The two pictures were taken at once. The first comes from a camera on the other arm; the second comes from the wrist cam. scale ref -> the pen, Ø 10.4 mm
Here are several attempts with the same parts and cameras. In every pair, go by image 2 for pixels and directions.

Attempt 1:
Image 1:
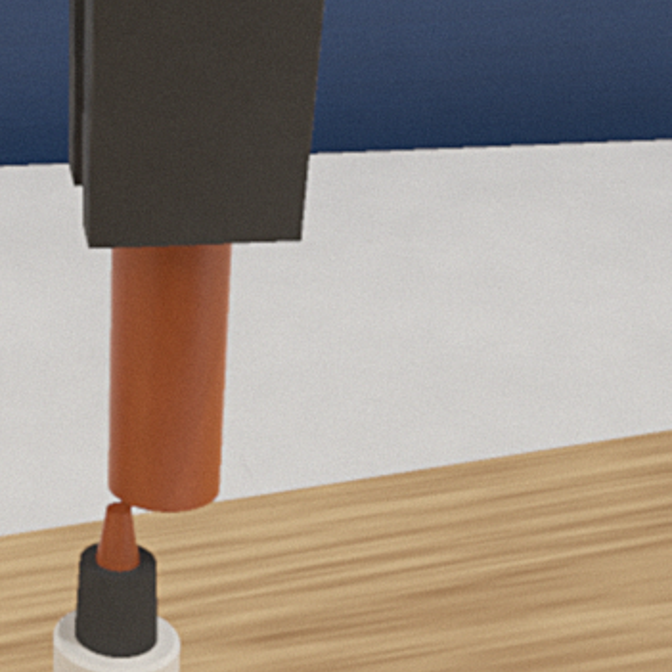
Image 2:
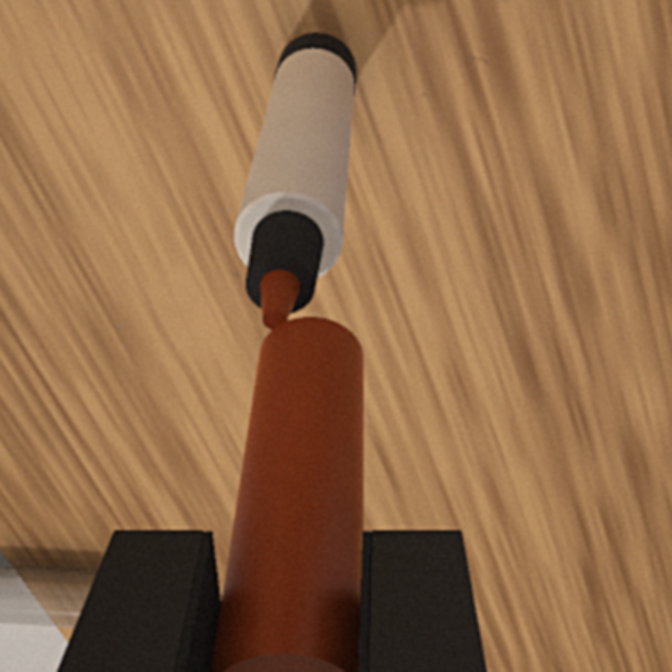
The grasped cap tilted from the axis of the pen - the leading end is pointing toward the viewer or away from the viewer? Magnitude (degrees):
away, 0.3 degrees
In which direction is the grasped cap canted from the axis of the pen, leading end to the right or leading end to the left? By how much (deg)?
left, 1.2 degrees
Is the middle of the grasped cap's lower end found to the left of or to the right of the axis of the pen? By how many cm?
right, 0.53 cm
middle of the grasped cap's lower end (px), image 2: (311, 357)
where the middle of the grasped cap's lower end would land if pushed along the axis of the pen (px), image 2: (311, 356)

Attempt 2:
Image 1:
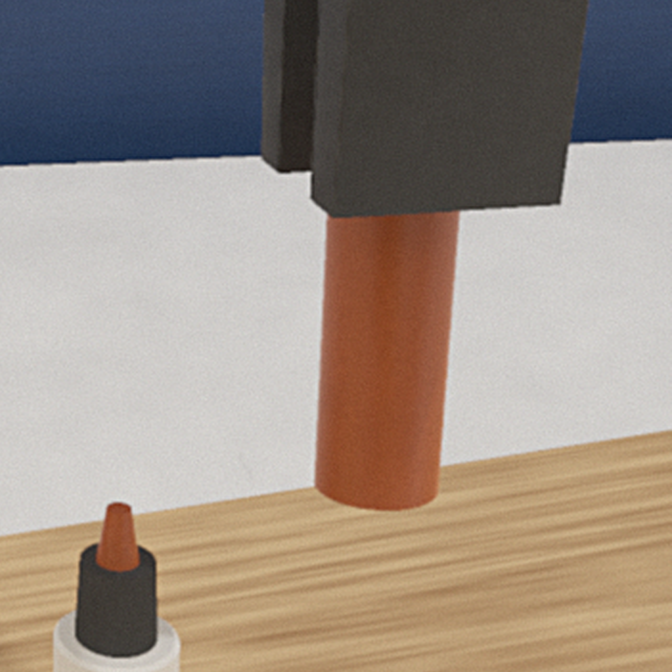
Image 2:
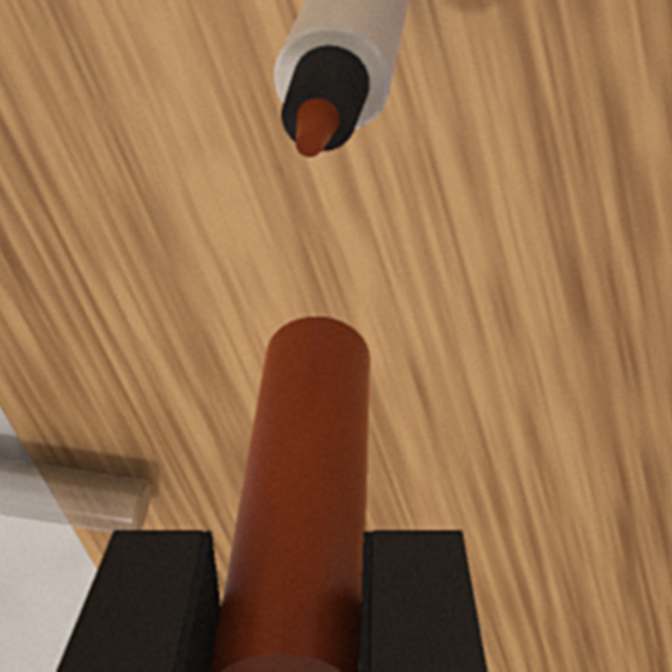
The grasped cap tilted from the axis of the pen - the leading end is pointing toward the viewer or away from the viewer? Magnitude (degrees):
away, 1.8 degrees
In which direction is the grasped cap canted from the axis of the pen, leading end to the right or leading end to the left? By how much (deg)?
left, 4.7 degrees
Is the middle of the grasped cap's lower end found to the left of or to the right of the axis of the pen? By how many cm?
right, 0.80 cm
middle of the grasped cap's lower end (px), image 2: (318, 357)
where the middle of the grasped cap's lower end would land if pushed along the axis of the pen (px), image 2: (320, 348)

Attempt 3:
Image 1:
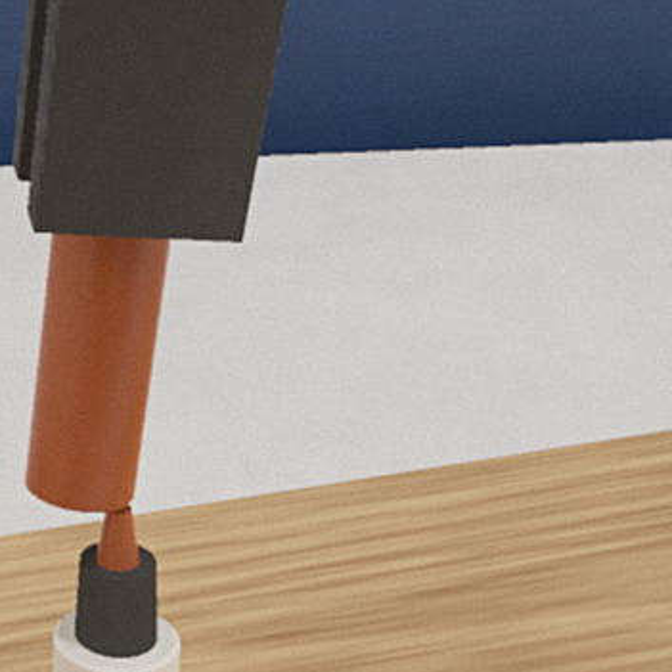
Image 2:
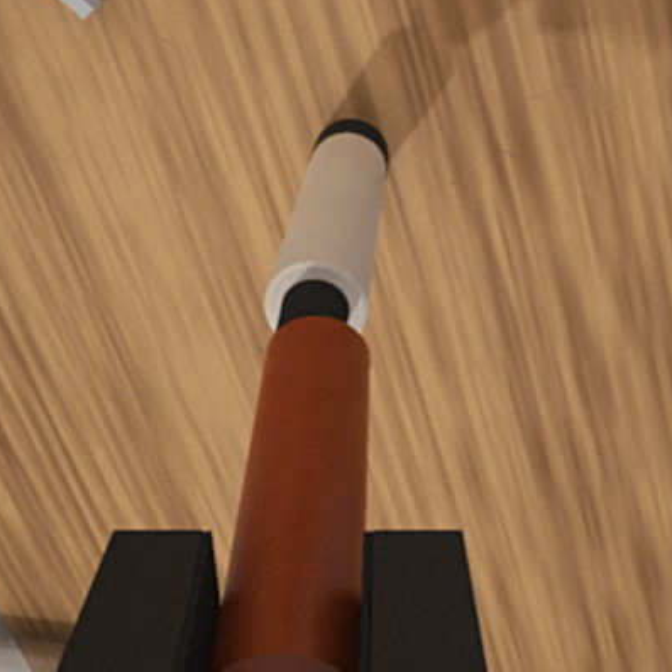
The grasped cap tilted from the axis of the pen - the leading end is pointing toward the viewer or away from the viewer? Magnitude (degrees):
toward, 5.3 degrees
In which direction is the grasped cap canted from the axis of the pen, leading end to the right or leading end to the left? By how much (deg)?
left, 3.9 degrees
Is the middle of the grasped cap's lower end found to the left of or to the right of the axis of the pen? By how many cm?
right, 0.18 cm
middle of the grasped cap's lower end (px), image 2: (318, 357)
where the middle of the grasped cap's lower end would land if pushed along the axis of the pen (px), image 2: (319, 352)

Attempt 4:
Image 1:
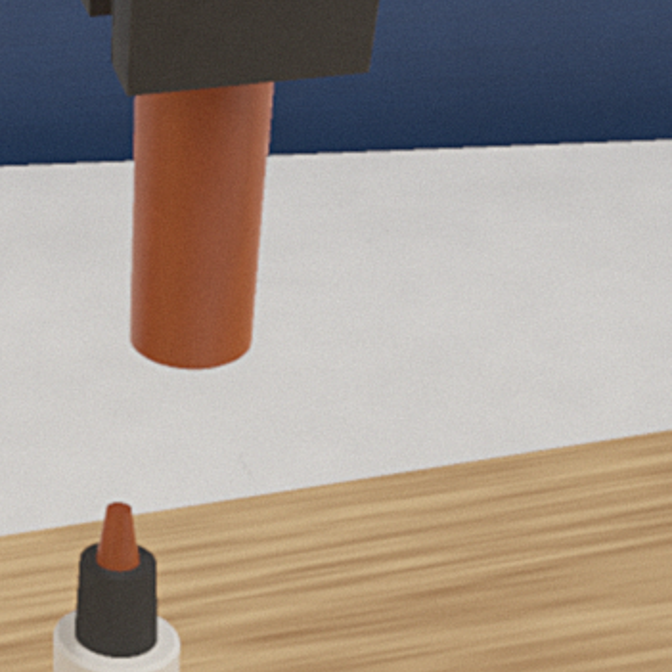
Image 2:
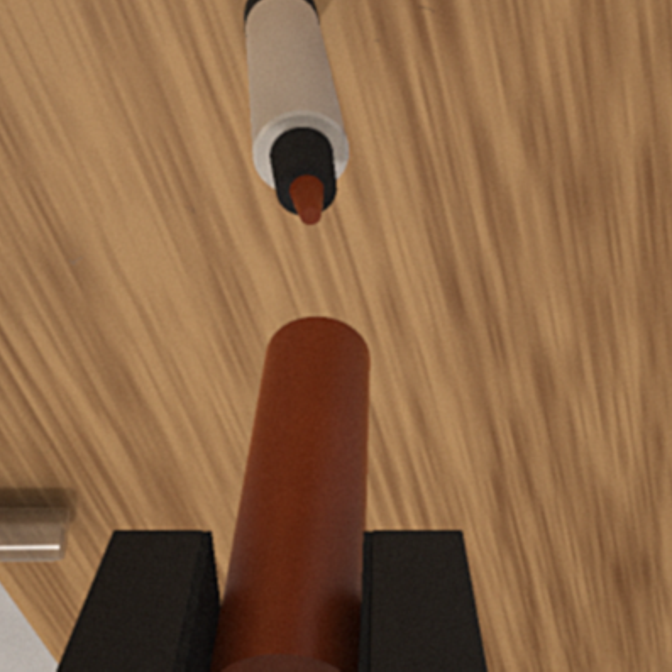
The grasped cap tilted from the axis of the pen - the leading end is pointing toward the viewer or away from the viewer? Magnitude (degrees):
away, 2.2 degrees
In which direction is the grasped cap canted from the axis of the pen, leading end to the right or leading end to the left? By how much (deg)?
right, 8.3 degrees
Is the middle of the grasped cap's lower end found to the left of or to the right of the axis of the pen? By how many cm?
left, 0.16 cm
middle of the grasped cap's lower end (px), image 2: (318, 357)
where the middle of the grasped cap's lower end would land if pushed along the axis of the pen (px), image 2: (305, 258)

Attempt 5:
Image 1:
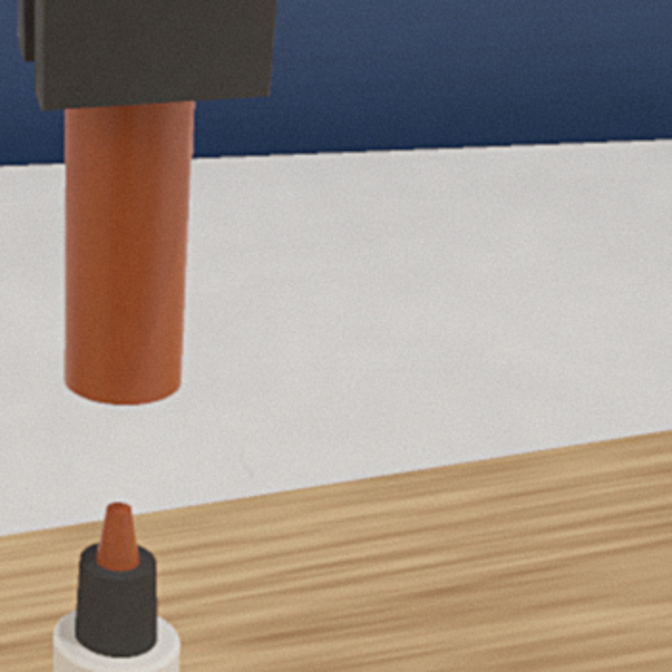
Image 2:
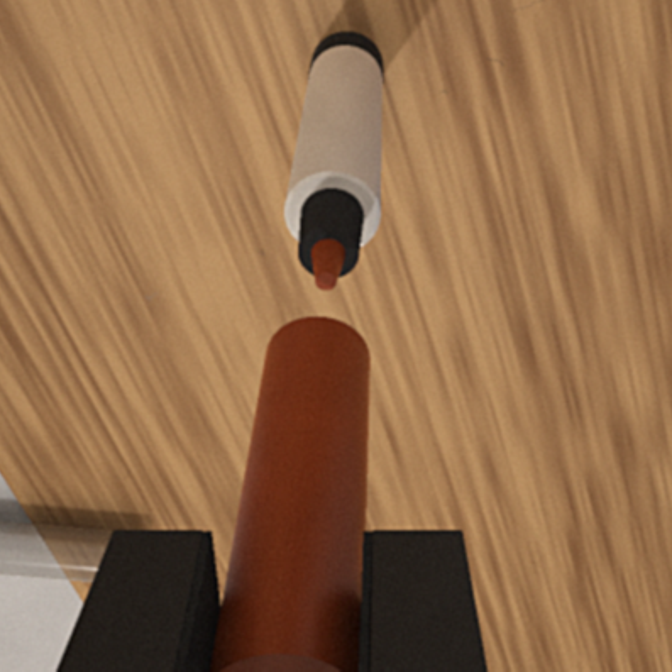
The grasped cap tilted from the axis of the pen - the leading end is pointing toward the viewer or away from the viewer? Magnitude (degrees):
0.0 degrees
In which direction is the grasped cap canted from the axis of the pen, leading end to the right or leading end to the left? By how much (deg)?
0.0 degrees
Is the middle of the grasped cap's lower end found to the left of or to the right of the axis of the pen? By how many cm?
0.00 cm
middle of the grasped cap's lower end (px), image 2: (318, 357)
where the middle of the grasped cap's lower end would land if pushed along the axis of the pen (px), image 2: (325, 281)

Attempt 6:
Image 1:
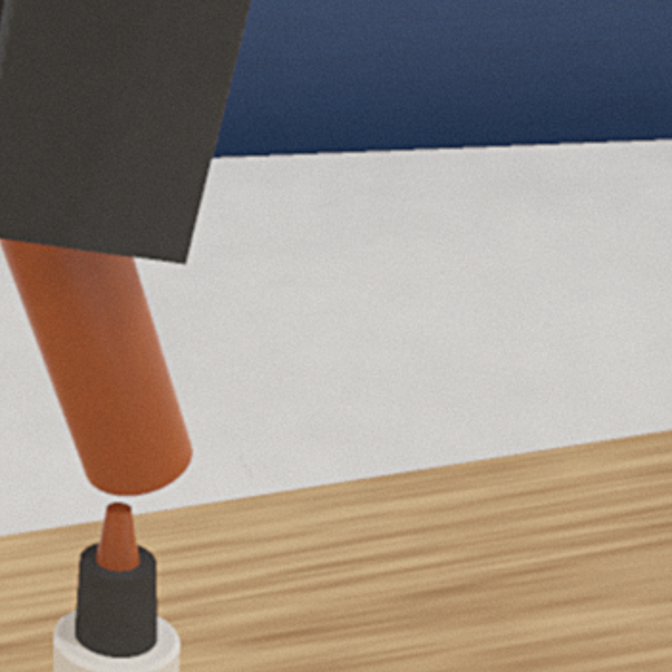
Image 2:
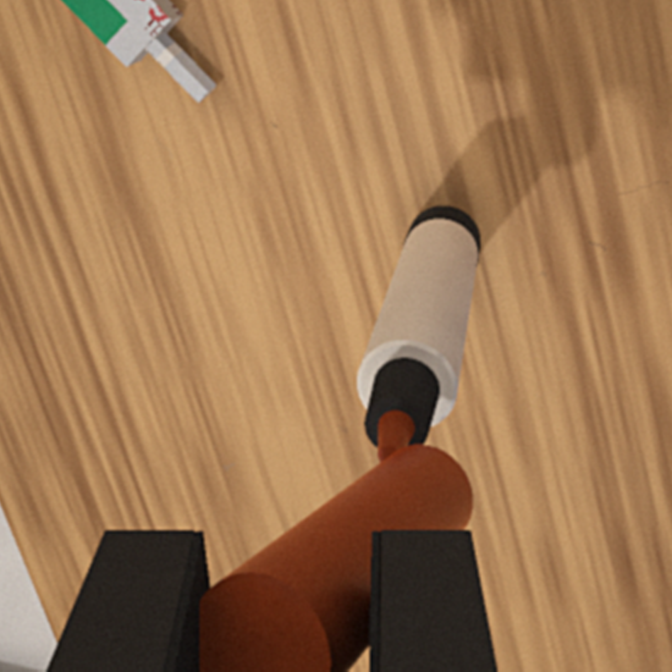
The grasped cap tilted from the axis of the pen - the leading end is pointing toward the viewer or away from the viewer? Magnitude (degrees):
away, 15.1 degrees
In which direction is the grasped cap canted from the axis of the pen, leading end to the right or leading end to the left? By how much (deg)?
right, 14.8 degrees
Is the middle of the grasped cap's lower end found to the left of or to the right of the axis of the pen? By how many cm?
right, 0.57 cm
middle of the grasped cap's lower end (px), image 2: (424, 495)
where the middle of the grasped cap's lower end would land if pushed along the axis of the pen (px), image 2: (427, 478)
